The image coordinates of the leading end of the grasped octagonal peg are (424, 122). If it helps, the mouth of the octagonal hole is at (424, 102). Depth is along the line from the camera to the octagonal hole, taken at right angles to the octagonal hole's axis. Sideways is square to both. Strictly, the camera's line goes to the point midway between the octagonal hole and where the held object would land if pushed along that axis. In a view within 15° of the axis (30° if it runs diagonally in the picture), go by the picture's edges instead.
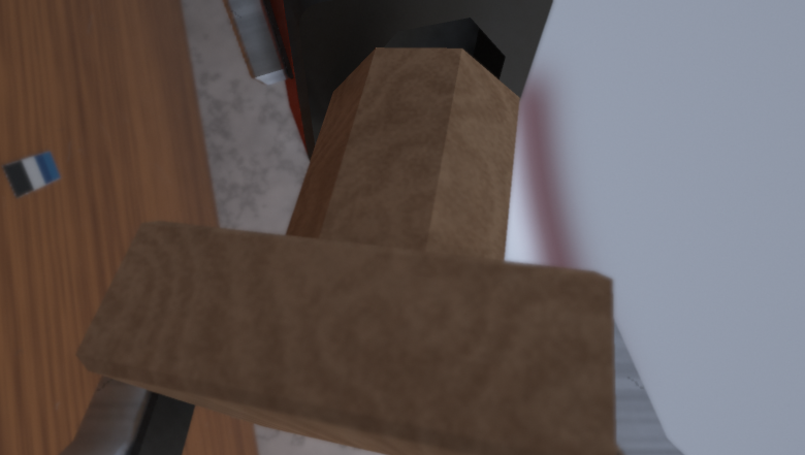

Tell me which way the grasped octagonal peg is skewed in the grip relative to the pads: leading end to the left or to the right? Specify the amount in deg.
Right, 12°

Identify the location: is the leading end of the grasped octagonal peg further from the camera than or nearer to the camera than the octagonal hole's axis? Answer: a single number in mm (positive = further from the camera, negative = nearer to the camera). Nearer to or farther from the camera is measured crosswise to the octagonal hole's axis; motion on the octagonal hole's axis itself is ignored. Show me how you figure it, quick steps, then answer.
Leading end at (424, 122), octagonal hole at (424, 102)
Gap along the axis ≈ 8.6 mm
Pushed straight in, it lands at (404, 89)
Its miss has a component of 22.3 px nearer to the camera
Scale that way ≈ 4.21 px/mm
Offset = 22.3 / 4.21 = 5.3 mm
Answer: -5.3

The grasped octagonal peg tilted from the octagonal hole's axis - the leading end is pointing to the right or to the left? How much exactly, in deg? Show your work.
Leading end at (424, 122)
30 mm back along its center line: (387, 295)
If it were straight, that would be at (516, 276)
The difference has a component of 119.2 px to the left
At about 7.77 px/mm, that's 119.2 / 7.77 = 15.3 mm
Its rear end leans asin(15.3 / 30) = 31° that way, so its leading end points to the right
Answer: Right, 31°
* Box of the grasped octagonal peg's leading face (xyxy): [336, 47, 518, 176]
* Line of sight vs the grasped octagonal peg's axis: 48°
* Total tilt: 32°
